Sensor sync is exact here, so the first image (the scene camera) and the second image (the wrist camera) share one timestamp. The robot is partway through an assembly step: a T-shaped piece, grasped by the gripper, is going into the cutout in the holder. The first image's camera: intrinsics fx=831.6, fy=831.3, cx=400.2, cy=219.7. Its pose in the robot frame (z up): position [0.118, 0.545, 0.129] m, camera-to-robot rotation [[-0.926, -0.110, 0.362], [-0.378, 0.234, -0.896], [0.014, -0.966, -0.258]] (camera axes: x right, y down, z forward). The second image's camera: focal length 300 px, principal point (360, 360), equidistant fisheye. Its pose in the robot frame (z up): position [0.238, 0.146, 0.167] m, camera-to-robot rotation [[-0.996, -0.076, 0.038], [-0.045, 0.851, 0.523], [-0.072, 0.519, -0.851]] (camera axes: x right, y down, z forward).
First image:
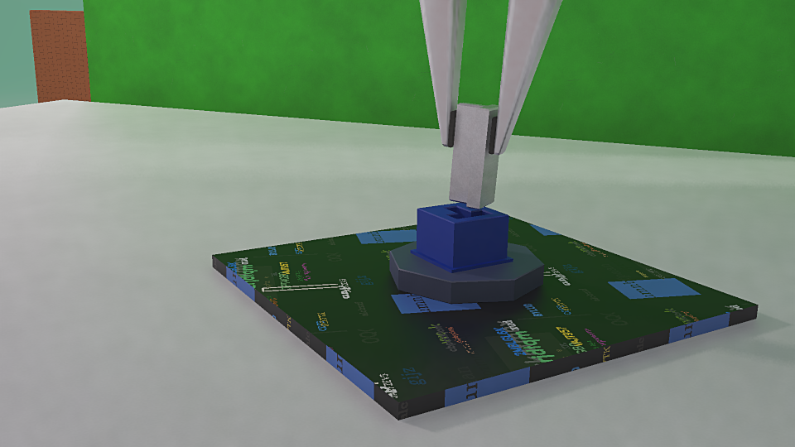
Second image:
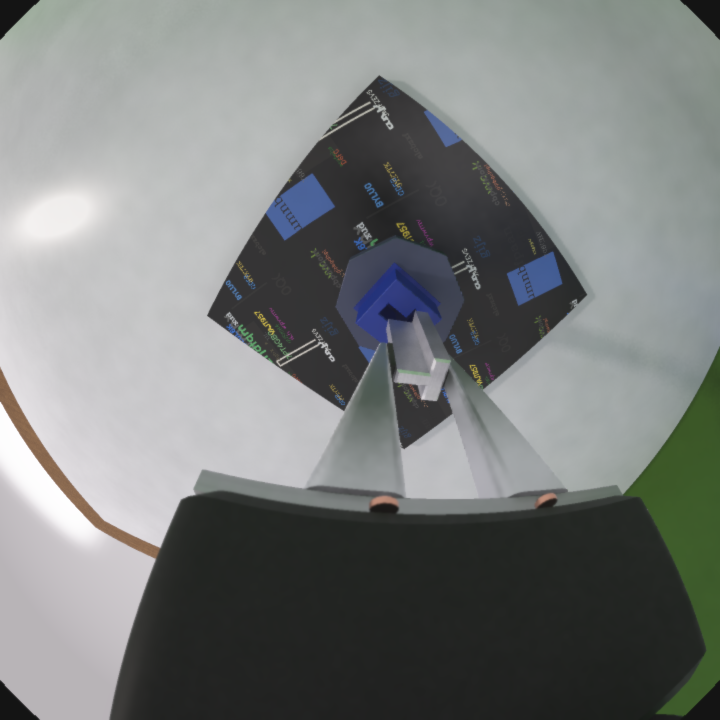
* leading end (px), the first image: (468, 203)
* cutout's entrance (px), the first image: (462, 211)
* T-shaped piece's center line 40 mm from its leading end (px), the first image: (477, 113)
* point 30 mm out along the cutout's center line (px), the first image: (464, 144)
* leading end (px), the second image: (405, 326)
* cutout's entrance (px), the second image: (398, 321)
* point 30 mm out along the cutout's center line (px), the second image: (402, 352)
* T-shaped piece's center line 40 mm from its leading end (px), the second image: (418, 374)
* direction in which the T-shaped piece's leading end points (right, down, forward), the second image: [0.01, -0.51, 0.86]
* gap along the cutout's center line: 4.1 mm
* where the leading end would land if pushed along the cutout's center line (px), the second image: (404, 322)
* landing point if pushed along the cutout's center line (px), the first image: (468, 212)

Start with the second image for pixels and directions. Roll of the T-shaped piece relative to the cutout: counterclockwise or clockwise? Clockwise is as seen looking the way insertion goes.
counterclockwise

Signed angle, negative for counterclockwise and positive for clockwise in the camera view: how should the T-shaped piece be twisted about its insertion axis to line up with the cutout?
31°

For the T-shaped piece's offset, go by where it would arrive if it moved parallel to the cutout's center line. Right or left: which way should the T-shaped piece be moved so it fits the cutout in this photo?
left

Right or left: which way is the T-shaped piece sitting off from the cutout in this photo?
right

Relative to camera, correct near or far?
Near

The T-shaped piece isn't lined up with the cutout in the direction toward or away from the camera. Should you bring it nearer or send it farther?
Nearer

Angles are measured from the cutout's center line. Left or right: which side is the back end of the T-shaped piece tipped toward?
Right
